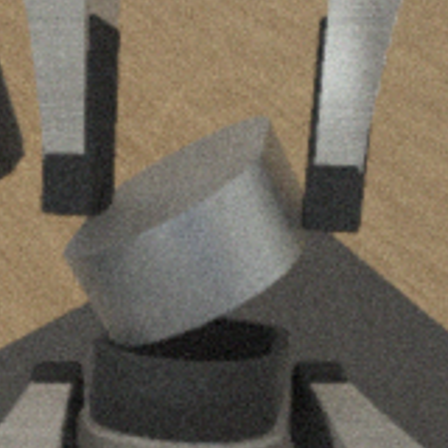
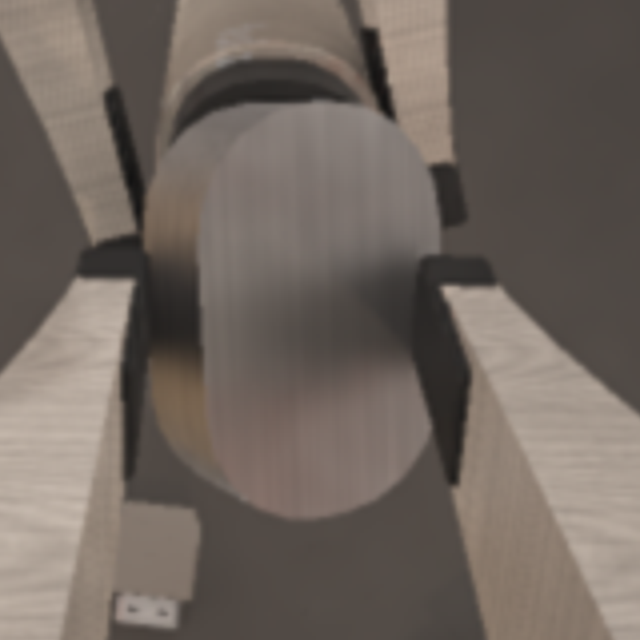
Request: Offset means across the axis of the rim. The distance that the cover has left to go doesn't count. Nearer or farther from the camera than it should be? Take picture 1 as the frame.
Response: farther

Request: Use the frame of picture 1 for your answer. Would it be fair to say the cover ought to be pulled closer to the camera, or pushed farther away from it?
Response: pulled

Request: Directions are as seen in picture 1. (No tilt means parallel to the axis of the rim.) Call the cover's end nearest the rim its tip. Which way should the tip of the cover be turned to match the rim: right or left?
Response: Left

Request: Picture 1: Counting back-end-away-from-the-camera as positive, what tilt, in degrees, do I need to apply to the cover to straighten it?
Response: 13 degrees

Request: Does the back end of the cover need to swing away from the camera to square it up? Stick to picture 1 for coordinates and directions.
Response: Yes

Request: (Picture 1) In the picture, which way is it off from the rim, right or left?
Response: right

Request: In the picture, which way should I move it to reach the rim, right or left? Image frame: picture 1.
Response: left

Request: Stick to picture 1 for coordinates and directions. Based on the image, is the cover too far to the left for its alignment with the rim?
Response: No
